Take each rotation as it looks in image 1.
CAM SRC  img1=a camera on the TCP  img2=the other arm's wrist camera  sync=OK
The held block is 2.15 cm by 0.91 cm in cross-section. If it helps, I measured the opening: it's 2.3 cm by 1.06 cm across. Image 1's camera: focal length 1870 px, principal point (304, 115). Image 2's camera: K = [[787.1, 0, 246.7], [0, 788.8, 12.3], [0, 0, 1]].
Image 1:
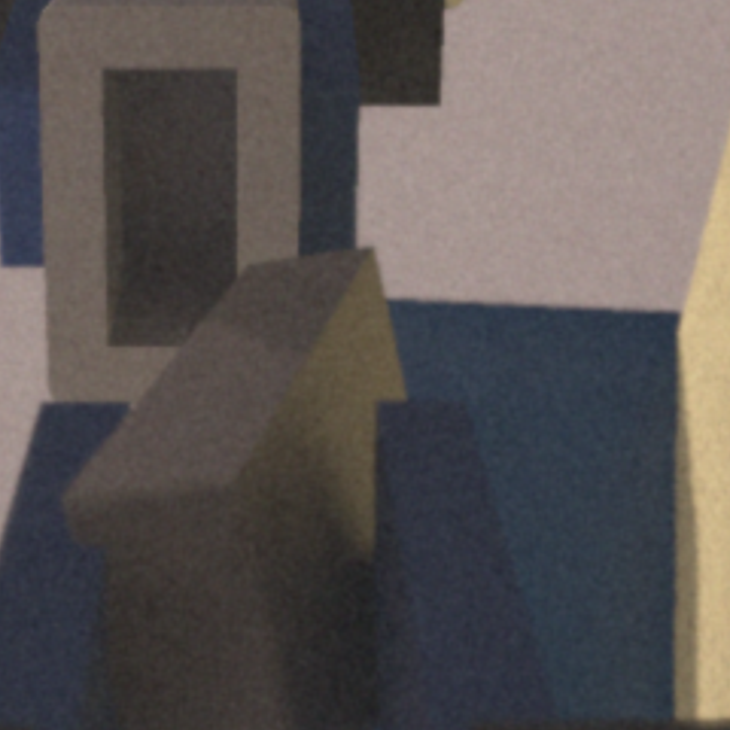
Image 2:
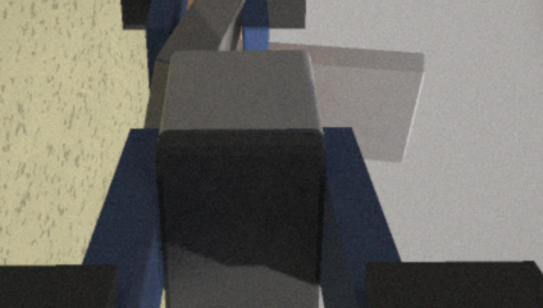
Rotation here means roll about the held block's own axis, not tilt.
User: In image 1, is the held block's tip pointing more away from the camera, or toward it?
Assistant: away
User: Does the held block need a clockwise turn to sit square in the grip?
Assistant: yes
